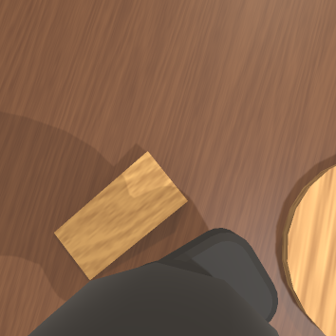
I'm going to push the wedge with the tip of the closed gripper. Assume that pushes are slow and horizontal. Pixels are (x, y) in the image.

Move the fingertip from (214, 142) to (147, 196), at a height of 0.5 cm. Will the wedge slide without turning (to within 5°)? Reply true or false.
true
